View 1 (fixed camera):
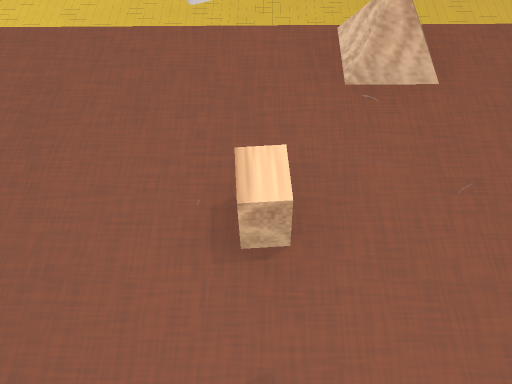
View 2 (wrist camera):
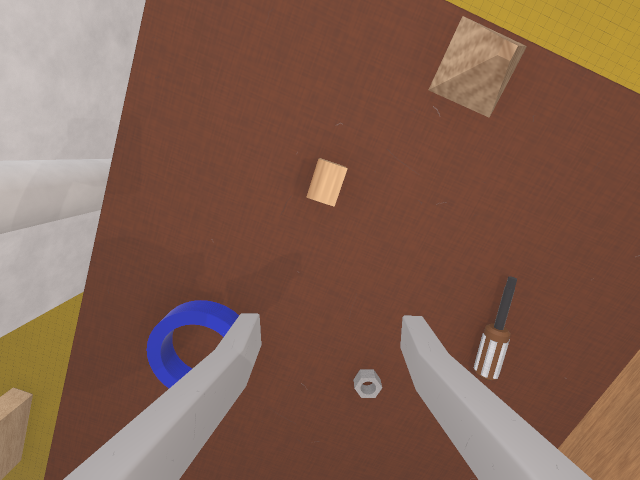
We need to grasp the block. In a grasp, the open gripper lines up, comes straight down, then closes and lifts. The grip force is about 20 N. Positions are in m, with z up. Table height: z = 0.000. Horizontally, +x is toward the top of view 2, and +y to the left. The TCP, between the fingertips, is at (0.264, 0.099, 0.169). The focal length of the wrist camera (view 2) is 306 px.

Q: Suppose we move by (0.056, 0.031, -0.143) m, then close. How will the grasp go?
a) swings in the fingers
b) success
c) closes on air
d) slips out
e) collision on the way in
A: e
